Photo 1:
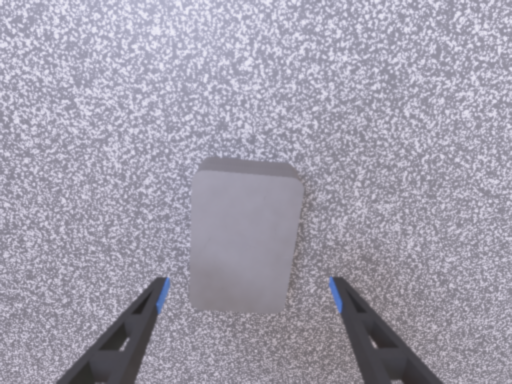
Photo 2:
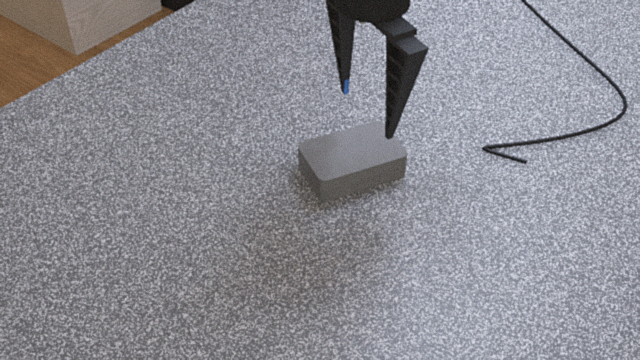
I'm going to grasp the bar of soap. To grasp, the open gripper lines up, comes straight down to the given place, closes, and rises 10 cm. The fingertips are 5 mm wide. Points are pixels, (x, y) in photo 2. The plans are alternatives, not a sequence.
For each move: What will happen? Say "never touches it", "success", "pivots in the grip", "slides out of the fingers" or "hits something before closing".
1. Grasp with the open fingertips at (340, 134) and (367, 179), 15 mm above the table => success
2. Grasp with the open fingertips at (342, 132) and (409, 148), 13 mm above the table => slides out of the fingers
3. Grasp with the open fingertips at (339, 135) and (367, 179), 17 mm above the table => success
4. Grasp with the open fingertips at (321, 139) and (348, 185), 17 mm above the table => success
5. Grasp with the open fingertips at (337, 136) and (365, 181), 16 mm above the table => success
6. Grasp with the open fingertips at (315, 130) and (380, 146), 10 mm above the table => hits something before closing
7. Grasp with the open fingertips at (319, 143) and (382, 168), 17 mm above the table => hits something before closing
